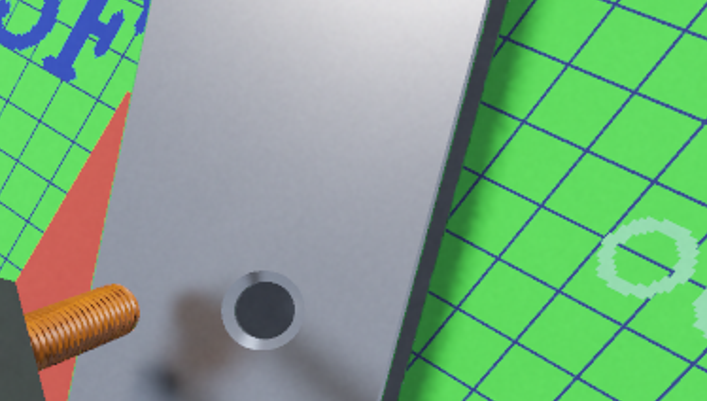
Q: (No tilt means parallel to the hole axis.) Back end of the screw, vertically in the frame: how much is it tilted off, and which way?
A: 13°, down
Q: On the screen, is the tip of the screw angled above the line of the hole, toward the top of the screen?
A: Yes
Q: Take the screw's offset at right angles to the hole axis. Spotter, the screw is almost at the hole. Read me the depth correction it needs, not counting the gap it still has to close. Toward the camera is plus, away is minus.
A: +16 mm
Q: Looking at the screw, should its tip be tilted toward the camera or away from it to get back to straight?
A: away
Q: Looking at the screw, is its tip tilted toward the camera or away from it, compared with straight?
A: toward
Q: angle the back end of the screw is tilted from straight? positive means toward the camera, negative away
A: -13°
